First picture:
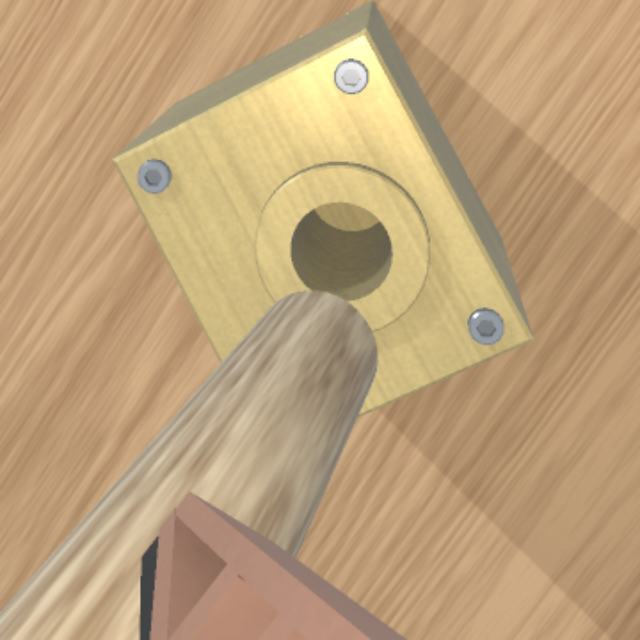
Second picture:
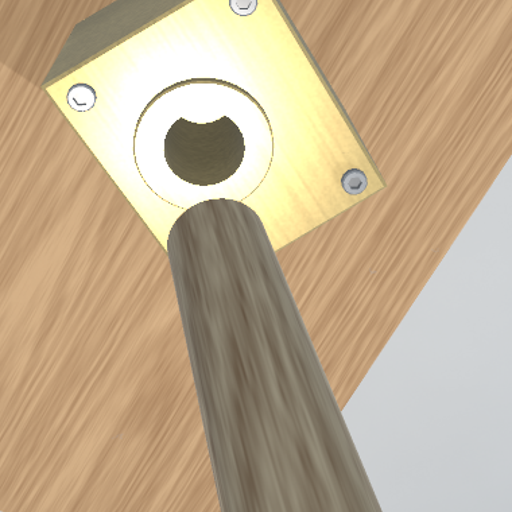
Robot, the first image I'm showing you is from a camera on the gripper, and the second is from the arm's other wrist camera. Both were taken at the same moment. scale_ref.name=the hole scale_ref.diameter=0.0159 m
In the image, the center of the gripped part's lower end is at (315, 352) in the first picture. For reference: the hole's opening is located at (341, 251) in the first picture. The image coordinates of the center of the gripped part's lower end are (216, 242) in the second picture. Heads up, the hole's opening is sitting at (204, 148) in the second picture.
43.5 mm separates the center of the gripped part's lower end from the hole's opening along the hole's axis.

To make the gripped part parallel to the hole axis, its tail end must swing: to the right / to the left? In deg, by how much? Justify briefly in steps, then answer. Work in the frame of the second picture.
Leading end at (216, 242)
50 mm back along its center line: (287, 472)
If it were straight, that would be at (231, 450)
The difference has a component of 56.1 px to the right
At about 9.77 px/mm, that's 56.1 / 9.77 = 5.7 mm
Its tail end leans asin(5.7 / 50) = 7° that way, so its leading end points to the left
=> 7° left
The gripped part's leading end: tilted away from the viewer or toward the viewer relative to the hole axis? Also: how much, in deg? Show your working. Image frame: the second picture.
Leading end at (216, 242)
50 mm back along its center line: (287, 472)
If it were straight, that would be at (231, 450)
The difference has a component of 30.8 px away from the viewer
At about 7.97 px/mm, that's 30.8 / 7.97 = 3.9 mm
Its tail end leans asin(3.9 / 50) = 4° that way, so its leading end points toward the viewer
=> 4° toward
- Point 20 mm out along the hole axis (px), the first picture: (334, 292)
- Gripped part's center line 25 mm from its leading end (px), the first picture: (271, 421)
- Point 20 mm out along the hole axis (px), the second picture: (206, 185)
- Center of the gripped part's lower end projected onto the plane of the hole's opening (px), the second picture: (210, 148)
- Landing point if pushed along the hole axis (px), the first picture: (333, 250)
